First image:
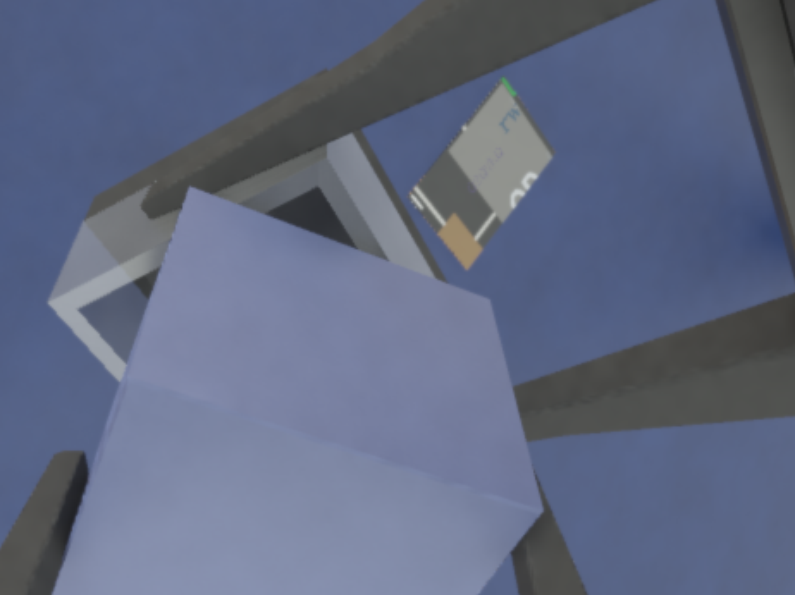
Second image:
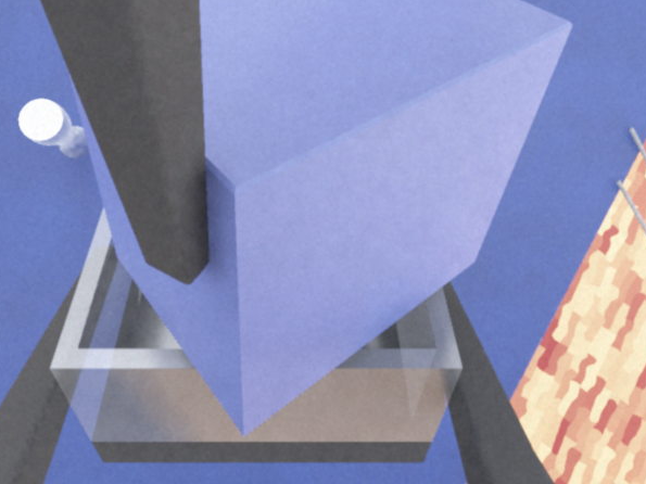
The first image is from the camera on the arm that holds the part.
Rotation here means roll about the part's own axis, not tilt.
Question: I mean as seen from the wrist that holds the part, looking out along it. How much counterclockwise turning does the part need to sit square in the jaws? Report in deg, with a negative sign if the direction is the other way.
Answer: 22
